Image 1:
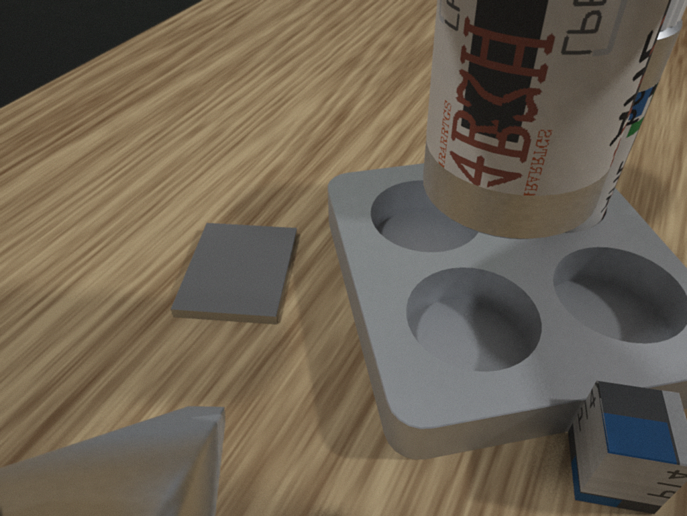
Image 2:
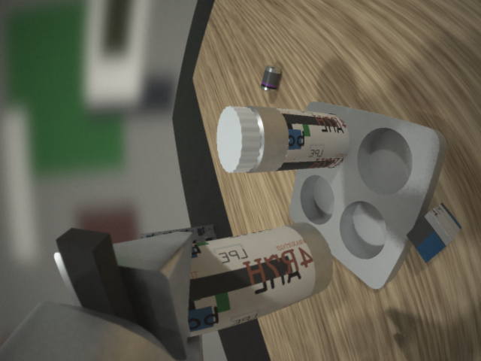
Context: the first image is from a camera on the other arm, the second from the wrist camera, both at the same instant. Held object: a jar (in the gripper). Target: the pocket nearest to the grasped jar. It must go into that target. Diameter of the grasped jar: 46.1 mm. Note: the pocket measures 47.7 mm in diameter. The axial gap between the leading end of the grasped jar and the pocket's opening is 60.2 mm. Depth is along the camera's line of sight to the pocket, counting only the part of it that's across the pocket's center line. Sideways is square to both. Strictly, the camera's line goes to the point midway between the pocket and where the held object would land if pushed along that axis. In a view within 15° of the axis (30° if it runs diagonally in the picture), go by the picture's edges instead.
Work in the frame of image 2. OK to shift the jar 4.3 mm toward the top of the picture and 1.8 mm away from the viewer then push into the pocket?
Yes. It's already straight, so go ahead.
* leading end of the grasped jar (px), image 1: [506, 188]
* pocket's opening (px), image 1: [472, 315]
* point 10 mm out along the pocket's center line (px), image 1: [477, 296]
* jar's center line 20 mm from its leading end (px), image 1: [520, 123]
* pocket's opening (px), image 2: [361, 230]
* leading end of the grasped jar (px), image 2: [309, 257]
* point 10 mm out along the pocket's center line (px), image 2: [354, 233]
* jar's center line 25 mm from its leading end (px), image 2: [275, 268]
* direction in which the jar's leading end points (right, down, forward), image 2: [0.91, -0.09, 0.40]
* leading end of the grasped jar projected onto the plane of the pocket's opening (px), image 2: [364, 235]
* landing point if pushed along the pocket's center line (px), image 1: [473, 325]
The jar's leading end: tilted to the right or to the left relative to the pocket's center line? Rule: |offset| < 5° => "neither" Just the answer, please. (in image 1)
neither
